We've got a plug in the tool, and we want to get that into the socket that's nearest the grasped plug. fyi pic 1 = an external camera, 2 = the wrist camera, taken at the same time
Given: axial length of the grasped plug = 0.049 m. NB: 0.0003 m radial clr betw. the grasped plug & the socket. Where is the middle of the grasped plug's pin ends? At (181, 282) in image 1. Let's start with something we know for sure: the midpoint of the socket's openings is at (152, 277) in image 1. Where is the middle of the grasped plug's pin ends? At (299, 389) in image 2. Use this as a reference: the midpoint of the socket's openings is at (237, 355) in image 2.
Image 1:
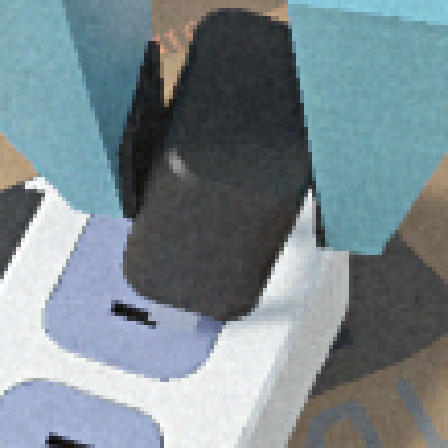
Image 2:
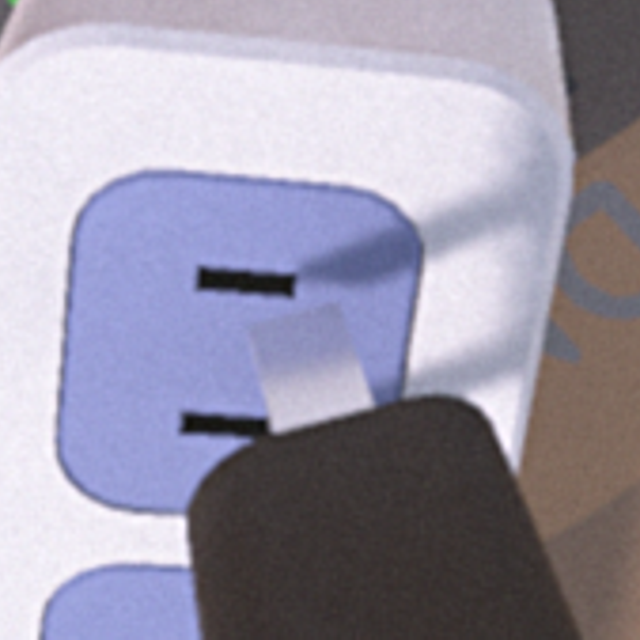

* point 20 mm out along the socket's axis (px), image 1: (142, 195)
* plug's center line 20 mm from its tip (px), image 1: (209, 213)
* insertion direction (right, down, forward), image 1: [0.05, 0.48, 0.87]
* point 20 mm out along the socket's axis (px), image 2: (202, 587)
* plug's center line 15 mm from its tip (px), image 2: (346, 556)
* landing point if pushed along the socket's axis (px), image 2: (302, 367)
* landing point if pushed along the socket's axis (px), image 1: (182, 291)
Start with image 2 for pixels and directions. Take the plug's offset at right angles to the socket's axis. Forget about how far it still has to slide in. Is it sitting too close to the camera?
No
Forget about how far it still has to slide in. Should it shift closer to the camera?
Yes
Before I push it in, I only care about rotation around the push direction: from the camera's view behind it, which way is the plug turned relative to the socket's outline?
Counterclockwise
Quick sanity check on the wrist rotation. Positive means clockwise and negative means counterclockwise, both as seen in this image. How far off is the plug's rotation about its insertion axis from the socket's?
-10°
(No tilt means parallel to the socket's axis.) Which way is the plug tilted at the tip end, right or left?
Left
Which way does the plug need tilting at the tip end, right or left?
Right
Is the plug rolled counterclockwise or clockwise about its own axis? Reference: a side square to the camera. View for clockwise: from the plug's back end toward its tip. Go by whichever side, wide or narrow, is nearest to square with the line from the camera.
clockwise
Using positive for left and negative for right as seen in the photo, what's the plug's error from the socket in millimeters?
-4.7 mm
